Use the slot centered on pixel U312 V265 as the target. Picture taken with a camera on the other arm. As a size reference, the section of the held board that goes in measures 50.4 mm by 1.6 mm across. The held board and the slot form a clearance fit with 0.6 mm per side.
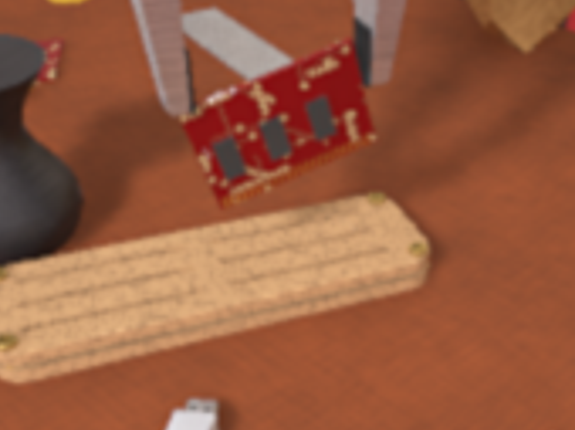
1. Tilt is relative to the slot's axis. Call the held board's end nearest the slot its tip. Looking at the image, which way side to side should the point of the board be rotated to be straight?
Left
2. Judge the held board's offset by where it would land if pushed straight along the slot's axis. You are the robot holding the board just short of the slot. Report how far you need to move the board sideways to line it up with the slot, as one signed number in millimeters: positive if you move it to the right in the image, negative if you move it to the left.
+2.8 mm
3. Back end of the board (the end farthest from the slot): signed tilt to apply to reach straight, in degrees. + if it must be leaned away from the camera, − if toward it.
12°
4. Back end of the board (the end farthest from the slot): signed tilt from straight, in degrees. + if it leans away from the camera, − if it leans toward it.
-12°
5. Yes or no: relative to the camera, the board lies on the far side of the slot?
Yes
